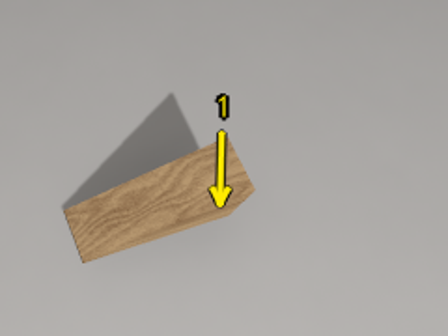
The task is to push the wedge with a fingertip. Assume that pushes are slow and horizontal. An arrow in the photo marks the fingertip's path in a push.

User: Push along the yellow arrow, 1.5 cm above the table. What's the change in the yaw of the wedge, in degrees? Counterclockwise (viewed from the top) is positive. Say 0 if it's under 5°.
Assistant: -26
